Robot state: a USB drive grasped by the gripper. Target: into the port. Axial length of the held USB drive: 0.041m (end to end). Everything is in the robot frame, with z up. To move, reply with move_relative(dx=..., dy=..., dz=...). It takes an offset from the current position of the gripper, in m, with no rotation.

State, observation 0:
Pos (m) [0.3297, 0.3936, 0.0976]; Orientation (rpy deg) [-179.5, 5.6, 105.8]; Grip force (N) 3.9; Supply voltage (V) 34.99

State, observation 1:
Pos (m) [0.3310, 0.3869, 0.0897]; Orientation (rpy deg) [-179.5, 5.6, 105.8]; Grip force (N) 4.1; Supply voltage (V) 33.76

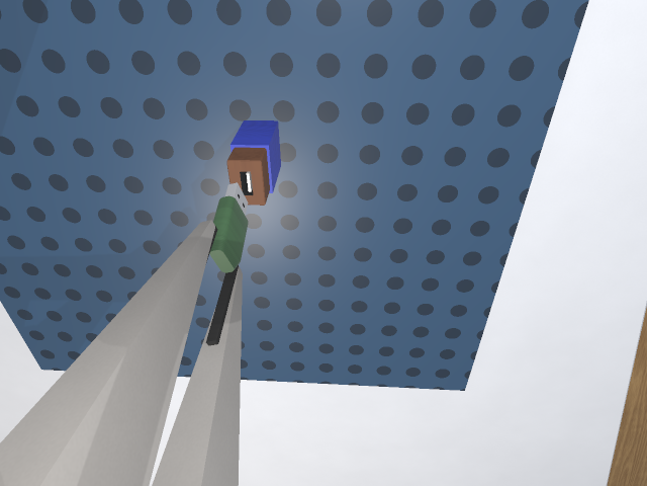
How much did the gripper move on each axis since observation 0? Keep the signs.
[0.0013, -0.0067, -0.0079]

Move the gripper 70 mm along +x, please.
move_relative(dx=0.0700, dy=0.0000, dz=0.0000)
